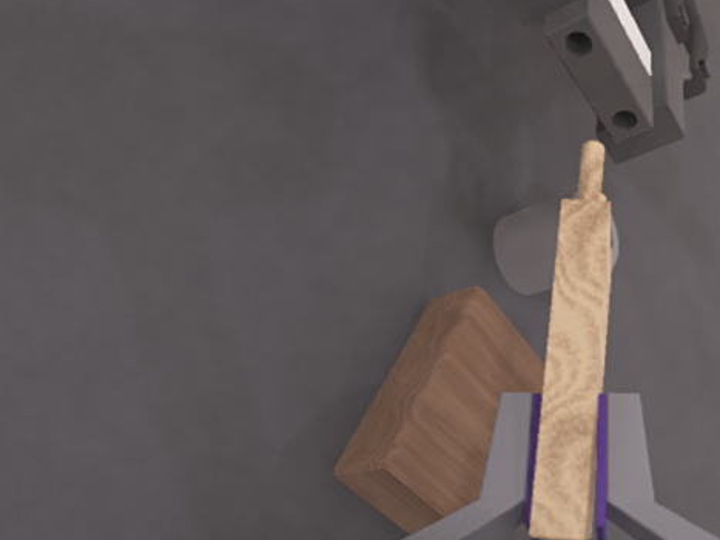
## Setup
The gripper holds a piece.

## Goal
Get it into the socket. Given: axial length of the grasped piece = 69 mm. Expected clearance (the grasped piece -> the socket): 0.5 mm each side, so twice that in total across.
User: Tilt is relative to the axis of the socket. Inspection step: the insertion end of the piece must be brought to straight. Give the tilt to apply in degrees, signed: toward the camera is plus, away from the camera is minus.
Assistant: -14.9°
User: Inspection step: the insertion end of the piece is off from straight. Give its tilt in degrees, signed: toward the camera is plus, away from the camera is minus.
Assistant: 14.9°
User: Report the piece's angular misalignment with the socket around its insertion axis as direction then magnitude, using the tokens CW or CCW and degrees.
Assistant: CW 27.1
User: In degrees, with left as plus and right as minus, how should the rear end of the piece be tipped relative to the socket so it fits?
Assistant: -3.4°
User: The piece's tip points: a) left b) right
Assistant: b
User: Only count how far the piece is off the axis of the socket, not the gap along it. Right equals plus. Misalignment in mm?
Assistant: -1 mm
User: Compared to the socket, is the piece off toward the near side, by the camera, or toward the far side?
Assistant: Toward the far side, 14 mm.
